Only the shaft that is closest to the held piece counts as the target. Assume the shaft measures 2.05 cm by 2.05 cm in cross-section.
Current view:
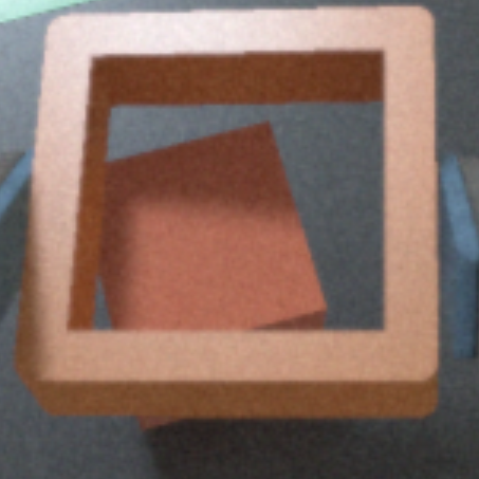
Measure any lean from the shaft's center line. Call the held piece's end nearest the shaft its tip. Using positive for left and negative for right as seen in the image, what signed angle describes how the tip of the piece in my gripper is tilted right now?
-6°

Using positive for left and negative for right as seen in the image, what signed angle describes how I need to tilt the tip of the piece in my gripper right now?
6°

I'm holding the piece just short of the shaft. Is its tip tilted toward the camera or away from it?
Toward the camera.

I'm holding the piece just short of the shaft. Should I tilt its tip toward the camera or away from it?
Away from the camera.

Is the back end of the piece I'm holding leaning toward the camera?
No.

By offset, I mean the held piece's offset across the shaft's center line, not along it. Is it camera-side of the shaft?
Yes.

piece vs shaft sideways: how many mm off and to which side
4 mm, right

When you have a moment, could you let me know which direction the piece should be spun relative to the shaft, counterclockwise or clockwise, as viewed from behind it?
Counterclockwise
